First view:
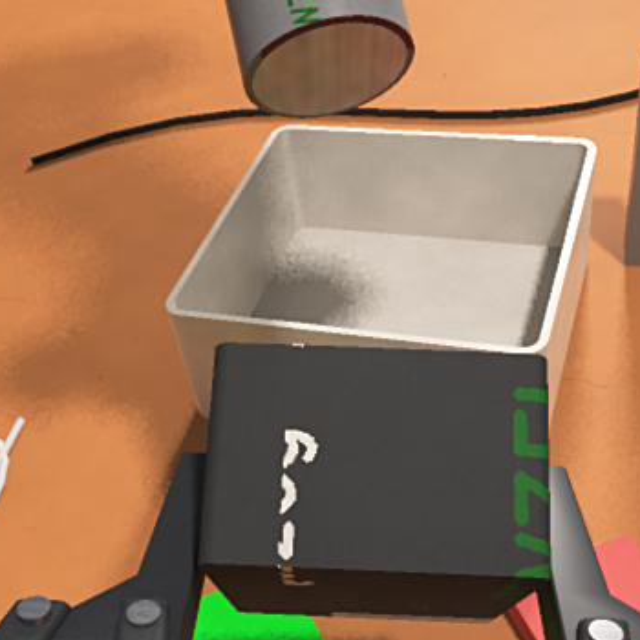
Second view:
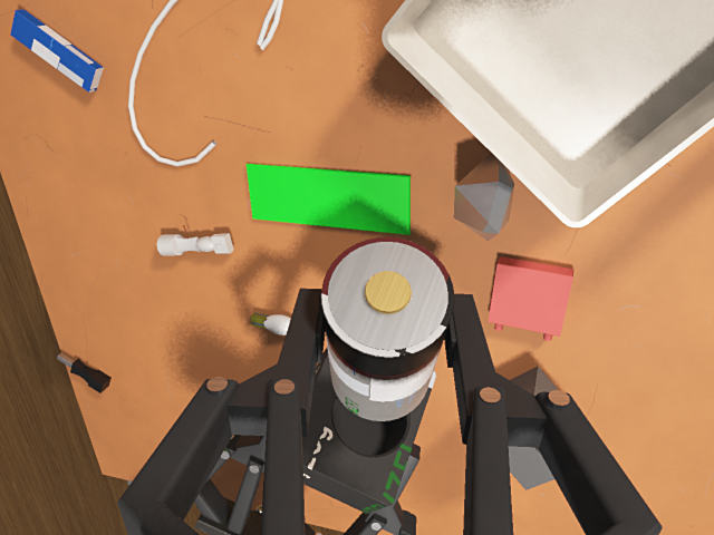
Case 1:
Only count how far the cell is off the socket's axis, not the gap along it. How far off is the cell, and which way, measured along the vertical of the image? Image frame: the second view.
2 mm toward the bottom
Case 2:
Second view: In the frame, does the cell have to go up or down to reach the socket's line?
It has to go up in the frame.
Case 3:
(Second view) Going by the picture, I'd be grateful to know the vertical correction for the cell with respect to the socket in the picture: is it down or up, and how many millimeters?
Up, 2 mm
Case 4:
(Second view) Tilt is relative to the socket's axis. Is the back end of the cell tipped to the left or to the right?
left
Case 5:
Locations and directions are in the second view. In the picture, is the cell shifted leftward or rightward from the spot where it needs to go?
It's shifted leftward.
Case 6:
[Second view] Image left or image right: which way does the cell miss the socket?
Image left
